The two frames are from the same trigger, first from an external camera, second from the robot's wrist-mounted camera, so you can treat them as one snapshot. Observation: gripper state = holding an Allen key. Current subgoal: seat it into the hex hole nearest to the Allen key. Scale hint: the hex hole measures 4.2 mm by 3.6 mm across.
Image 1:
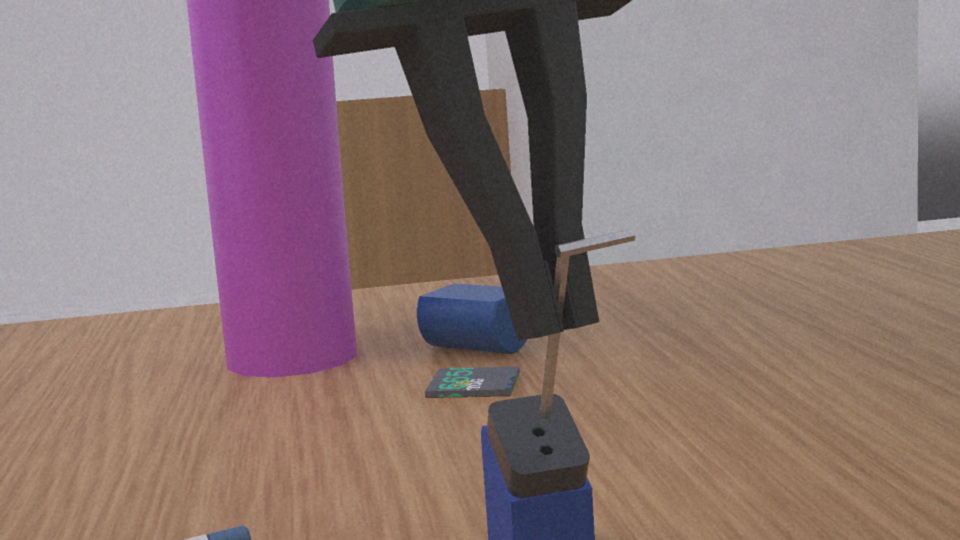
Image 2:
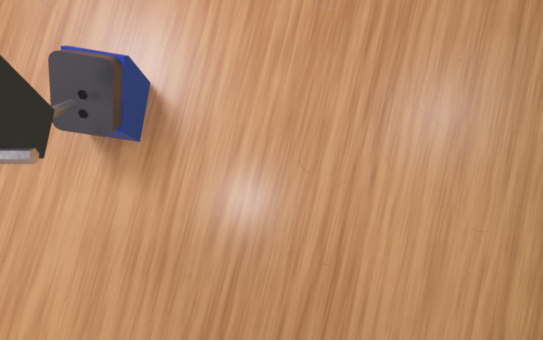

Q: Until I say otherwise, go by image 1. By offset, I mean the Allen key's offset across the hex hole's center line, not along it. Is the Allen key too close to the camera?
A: Yes.
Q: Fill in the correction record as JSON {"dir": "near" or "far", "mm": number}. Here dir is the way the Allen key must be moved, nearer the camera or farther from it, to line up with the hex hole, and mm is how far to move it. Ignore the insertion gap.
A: {"dir": "far", "mm": 1}
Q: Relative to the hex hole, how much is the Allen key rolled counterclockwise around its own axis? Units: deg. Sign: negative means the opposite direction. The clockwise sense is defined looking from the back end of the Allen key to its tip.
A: +9
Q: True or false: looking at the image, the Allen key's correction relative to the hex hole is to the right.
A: False
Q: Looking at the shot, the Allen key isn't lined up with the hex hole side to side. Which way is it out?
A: Right
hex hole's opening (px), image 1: x=538, y=431
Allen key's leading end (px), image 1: x=544, y=415
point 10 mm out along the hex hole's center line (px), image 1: x=541, y=408
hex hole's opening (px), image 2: x=82, y=95
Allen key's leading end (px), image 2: x=73, y=103
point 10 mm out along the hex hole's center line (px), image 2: x=69, y=99
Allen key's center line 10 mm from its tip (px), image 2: x=60, y=109
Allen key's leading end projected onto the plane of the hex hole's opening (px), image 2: x=84, y=99
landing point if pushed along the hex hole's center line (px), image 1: x=542, y=435
